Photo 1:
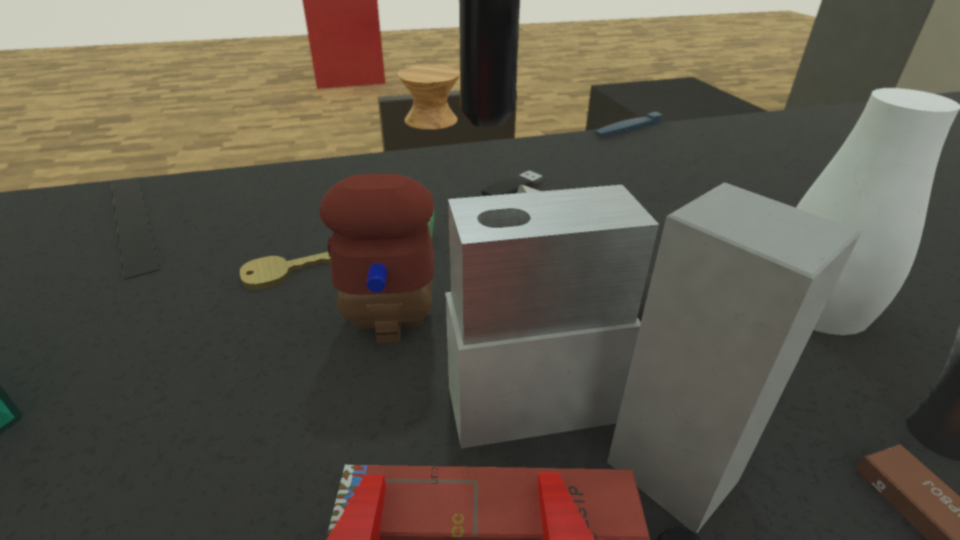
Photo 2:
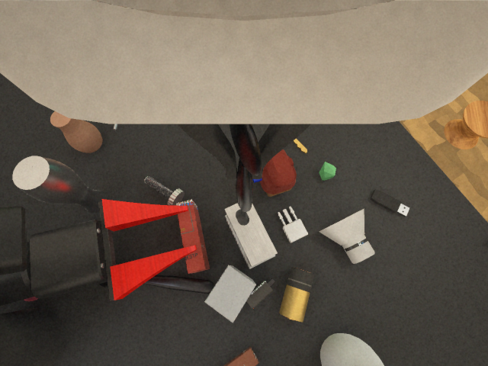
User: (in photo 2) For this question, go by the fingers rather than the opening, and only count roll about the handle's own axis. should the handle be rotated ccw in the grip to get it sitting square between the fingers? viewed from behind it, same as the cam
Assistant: no
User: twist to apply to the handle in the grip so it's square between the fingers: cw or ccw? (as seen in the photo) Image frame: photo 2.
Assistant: cw
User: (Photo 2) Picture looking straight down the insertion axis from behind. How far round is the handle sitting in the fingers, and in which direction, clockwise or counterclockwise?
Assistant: 27° counterclockwise
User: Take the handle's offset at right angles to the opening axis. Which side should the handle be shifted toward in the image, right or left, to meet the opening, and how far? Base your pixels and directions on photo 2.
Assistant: Left, 1.7 mm
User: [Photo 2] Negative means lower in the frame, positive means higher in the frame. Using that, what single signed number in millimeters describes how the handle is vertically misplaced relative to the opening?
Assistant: +5.7 mm
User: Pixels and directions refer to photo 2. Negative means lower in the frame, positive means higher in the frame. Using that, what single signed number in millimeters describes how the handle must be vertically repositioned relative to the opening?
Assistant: -5.7 mm
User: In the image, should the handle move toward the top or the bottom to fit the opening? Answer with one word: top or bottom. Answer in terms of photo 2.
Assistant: bottom
